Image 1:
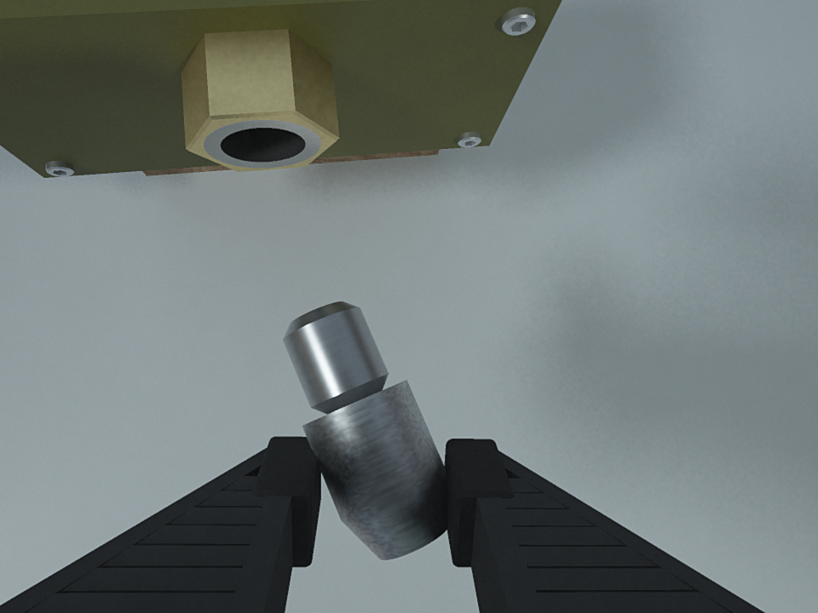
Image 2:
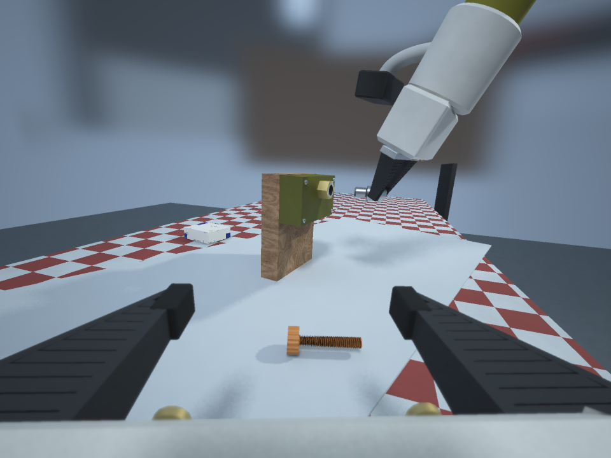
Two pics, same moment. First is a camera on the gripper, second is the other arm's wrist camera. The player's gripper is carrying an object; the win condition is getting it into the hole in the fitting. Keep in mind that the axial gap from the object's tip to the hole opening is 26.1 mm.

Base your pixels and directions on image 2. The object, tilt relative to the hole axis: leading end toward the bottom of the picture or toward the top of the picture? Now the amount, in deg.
down, 1°
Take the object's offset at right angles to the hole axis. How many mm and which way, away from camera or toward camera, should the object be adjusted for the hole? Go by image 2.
5.7 mm toward the camera.
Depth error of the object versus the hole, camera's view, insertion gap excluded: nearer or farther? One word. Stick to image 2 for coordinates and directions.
farther
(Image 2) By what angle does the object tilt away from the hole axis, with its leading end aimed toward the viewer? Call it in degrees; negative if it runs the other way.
17
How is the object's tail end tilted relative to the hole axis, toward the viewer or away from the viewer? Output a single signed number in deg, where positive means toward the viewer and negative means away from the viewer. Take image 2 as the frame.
-17
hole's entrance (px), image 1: (263,145)
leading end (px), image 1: (317,313)
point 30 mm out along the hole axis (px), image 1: (279,343)
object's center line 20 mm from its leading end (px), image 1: (371,441)
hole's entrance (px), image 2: (330,190)
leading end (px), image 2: (354,192)
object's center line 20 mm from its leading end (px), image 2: (372,193)
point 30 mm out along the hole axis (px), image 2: (356,192)
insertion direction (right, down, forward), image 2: [-0.89, -0.15, 0.43]
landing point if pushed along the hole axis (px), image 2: (332,190)
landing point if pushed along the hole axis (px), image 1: (302,143)
